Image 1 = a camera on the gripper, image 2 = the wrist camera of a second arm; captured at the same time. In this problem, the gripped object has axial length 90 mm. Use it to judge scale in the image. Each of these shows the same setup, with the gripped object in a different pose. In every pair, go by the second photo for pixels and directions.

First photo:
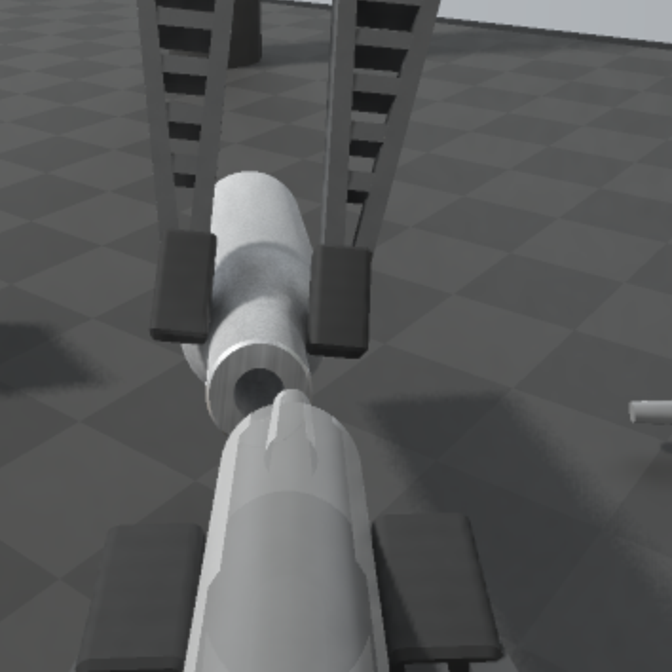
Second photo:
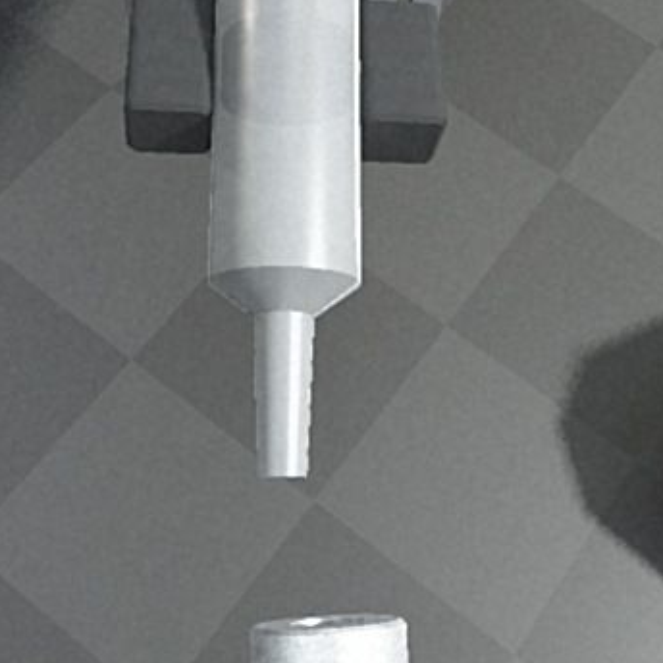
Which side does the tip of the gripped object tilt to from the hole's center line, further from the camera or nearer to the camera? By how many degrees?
0°
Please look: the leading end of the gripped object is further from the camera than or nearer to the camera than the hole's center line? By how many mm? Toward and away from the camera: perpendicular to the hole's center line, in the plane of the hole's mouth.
nearer, 2.9 mm
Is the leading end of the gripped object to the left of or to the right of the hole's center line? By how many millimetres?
left, 3.2 mm

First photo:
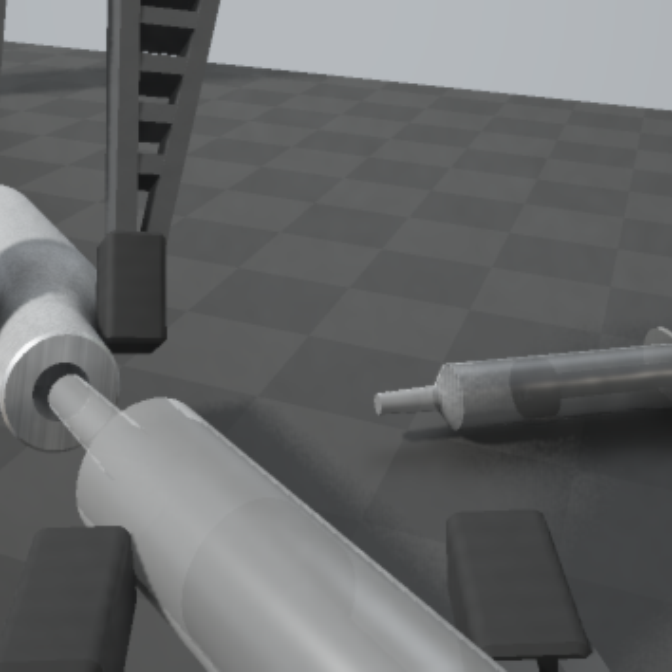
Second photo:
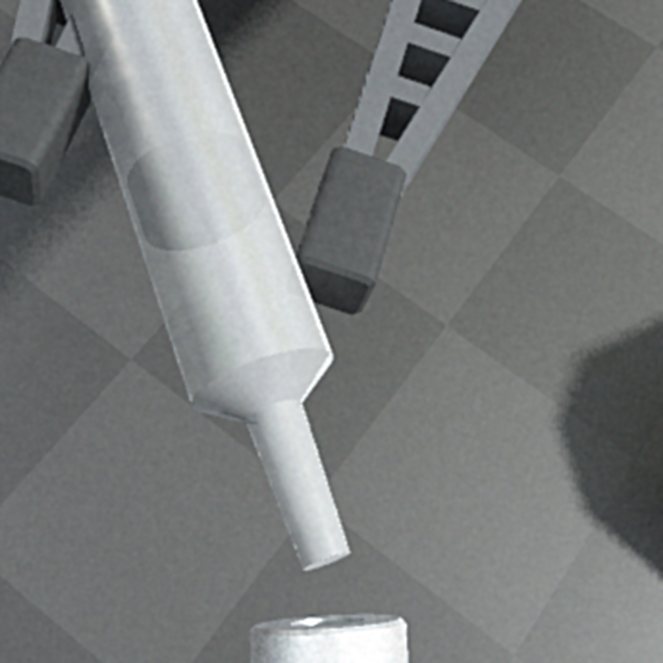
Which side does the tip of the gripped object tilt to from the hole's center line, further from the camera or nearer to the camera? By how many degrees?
nearer, 9°
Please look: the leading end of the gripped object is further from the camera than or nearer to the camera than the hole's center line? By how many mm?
nearer, 1.2 mm
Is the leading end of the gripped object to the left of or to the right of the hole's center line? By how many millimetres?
right, 0.2 mm

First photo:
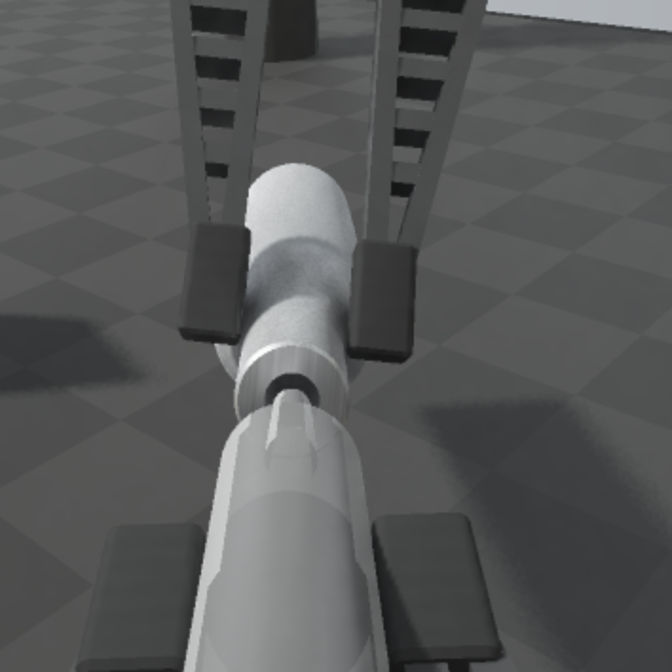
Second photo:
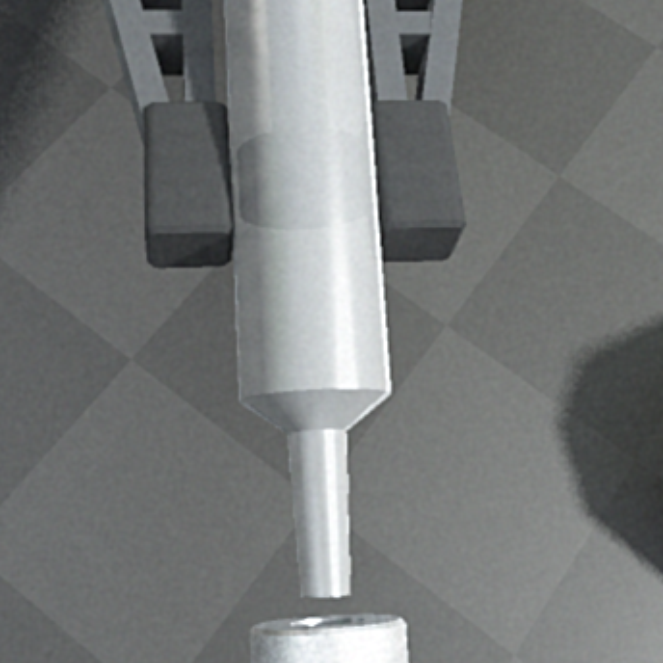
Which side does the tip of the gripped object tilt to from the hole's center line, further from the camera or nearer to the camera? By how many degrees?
0°
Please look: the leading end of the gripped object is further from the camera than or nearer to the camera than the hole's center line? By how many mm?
0.0 mm
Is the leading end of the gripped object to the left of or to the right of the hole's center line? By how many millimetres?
0.0 mm

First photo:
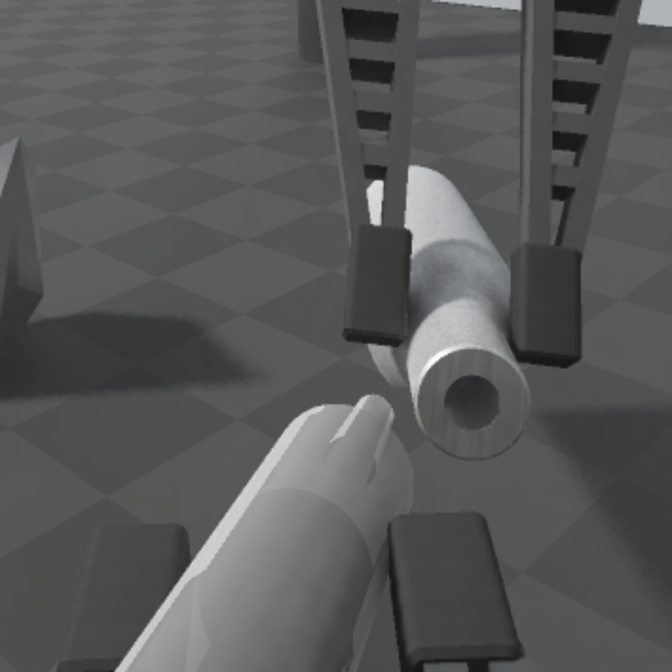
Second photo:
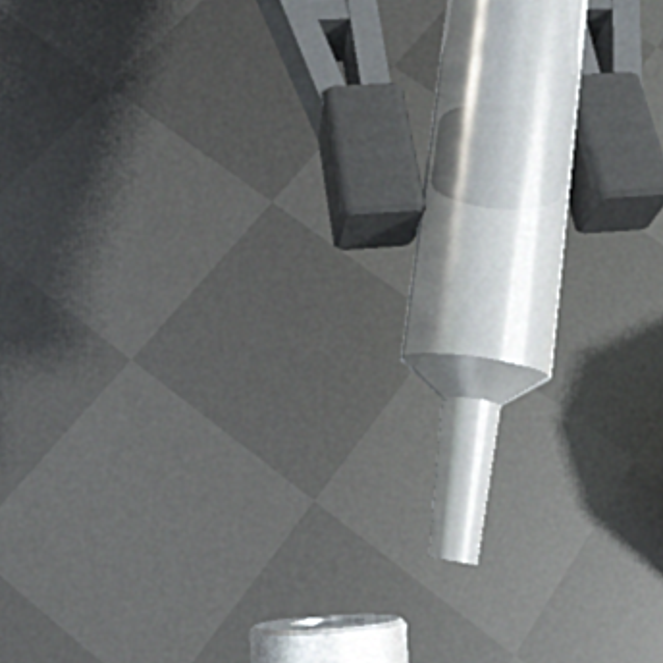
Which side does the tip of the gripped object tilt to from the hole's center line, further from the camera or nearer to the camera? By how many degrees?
nearer, 1°
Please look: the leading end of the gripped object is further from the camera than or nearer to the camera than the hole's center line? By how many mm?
further, 1.2 mm
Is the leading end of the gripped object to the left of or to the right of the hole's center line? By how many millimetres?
right, 11.0 mm
